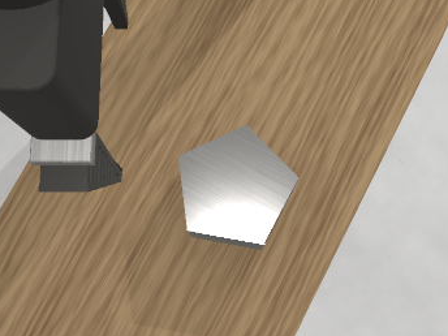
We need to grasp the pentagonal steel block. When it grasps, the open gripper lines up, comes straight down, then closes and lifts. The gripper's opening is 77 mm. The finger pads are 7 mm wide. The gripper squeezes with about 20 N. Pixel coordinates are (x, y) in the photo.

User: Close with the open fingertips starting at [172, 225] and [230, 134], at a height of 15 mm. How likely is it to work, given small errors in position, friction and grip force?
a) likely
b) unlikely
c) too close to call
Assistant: b
